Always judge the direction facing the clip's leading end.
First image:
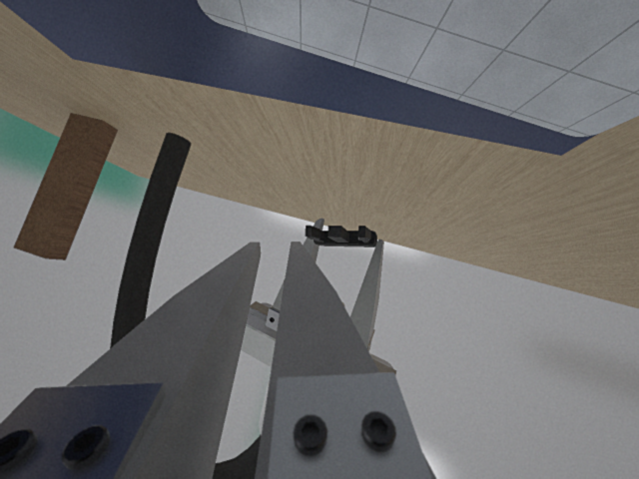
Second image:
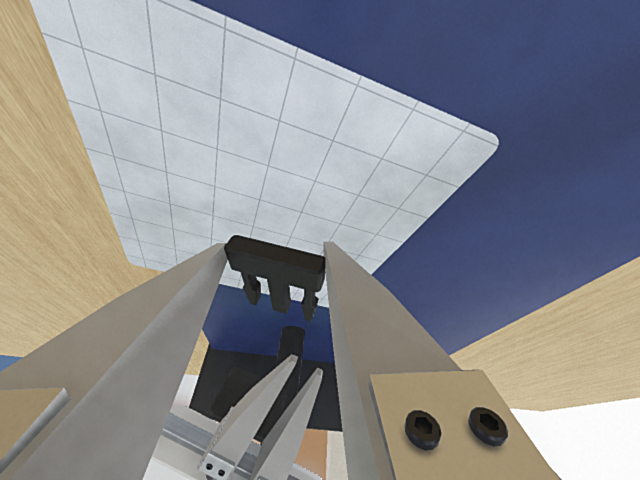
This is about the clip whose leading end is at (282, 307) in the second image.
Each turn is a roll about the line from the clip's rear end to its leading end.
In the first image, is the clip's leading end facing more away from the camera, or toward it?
Toward
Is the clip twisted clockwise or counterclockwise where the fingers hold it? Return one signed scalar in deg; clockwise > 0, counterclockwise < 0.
-19
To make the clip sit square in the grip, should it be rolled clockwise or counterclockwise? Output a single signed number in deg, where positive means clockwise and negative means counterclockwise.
19
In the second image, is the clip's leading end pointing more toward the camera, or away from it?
Away
